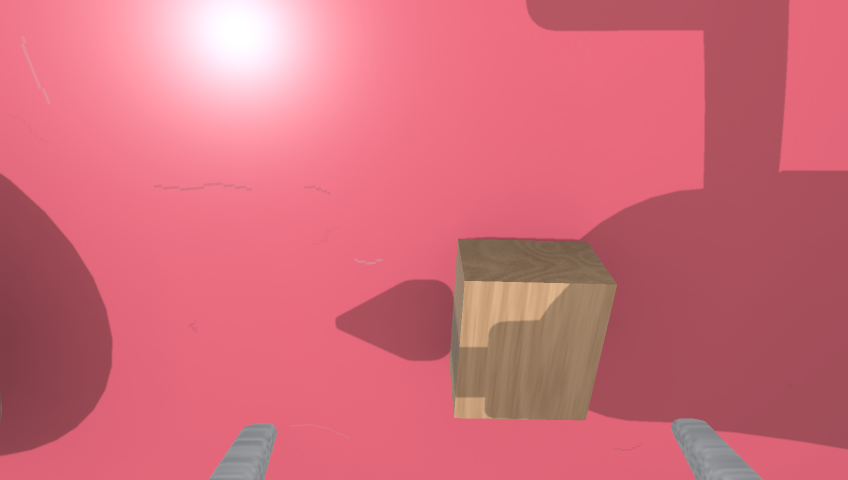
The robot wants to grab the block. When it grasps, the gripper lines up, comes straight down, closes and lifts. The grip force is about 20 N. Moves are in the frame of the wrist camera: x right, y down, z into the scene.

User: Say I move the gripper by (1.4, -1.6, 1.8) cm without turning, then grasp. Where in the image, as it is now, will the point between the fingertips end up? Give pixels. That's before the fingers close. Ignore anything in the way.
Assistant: (526, 329)

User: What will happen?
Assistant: It's held firmly, and lifts cleanly.
